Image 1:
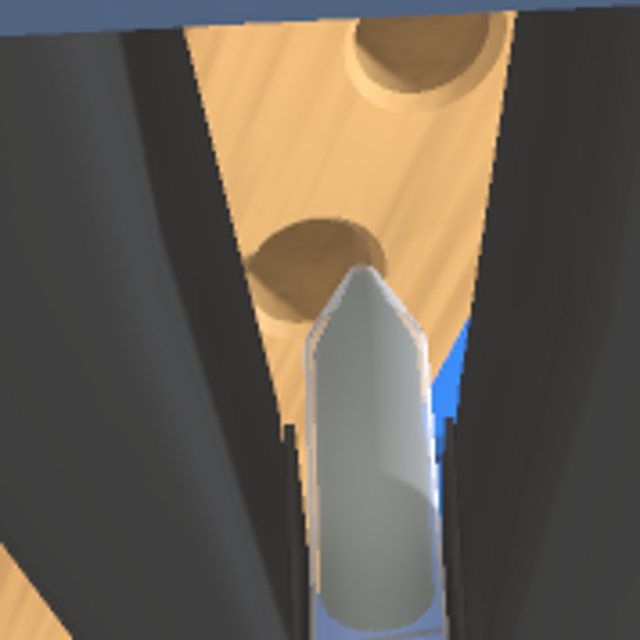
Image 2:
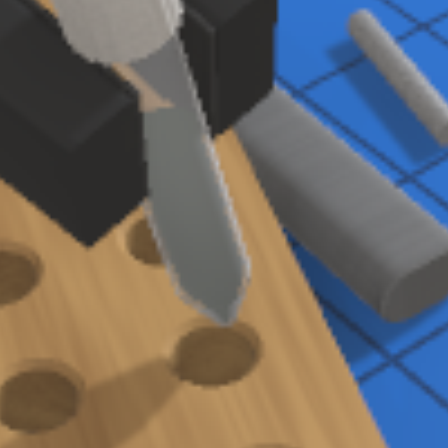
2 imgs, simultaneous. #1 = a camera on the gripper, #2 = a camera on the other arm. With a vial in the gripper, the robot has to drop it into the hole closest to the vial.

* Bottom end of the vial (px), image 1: (362, 276)
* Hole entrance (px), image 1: (312, 280)
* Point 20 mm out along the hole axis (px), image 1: (364, 430)
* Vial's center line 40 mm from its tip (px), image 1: (378, 610)
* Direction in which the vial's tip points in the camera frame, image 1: [-0.04, -0.82, 0.57]
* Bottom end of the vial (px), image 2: (226, 318)
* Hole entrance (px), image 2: (212, 350)
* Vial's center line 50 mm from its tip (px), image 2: (140, 67)
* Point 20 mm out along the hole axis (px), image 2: (204, 245)
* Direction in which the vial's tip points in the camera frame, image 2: [0.16, 0.53, 0.84]
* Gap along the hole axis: 2.4 mm
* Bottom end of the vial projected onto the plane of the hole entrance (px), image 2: (227, 330)
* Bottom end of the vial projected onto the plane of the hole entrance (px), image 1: (356, 259)
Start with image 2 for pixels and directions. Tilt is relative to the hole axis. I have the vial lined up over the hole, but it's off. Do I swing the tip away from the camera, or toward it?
Toward the camera.
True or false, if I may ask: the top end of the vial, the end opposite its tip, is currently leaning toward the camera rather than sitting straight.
True
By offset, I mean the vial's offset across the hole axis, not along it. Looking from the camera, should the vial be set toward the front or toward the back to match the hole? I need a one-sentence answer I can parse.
It should be set toward the front.
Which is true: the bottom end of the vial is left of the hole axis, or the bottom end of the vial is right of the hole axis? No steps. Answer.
Right
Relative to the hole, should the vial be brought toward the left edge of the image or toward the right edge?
It should be brought toward the left edge.
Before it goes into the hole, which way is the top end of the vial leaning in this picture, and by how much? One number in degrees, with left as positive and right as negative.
9°
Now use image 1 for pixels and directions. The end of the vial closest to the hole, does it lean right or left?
It leans right.
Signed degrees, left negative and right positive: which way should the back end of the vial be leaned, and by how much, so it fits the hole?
+12°
